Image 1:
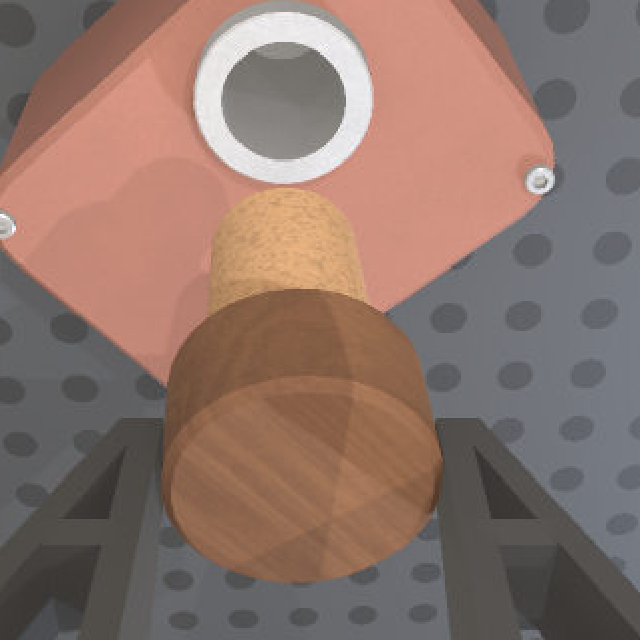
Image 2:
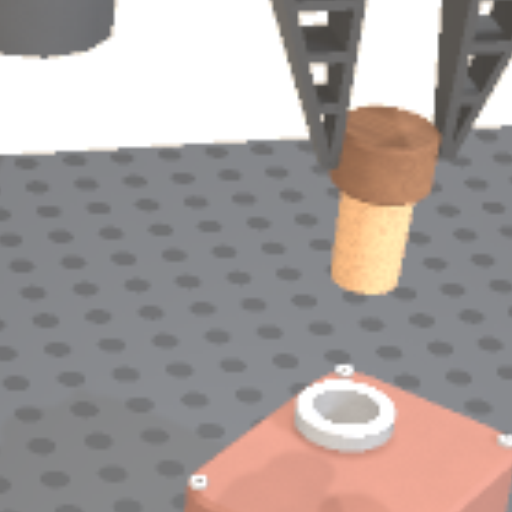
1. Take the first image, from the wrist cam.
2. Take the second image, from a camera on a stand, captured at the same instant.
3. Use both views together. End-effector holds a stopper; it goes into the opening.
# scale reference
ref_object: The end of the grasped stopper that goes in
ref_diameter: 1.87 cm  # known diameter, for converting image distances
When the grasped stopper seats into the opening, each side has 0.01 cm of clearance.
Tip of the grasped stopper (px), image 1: x=284, y=252
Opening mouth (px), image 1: x=283, y=103
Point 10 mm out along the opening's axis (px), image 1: x=284, y=132
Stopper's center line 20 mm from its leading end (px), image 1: x=291, y=349
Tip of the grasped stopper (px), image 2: x=364, y=277
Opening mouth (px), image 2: x=346, y=407
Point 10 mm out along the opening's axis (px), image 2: x=350, y=375
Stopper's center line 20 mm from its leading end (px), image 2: x=375, y=207
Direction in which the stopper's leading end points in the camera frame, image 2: [-0.11, 0.75, 0.65]
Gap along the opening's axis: 40.9 mm
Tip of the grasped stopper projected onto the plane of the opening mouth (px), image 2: x=345, y=409
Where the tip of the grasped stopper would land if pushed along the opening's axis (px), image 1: x=280, y=110
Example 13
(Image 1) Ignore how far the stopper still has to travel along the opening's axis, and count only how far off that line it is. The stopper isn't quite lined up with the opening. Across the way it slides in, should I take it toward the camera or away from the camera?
toward
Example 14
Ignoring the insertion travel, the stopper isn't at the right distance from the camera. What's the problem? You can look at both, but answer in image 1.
It's too far from the camera.
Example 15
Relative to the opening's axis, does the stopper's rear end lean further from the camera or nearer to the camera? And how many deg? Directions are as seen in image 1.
0°
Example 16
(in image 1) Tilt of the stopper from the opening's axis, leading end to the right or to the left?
Left
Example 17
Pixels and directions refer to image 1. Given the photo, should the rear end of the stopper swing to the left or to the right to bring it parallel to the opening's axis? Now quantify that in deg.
2° left
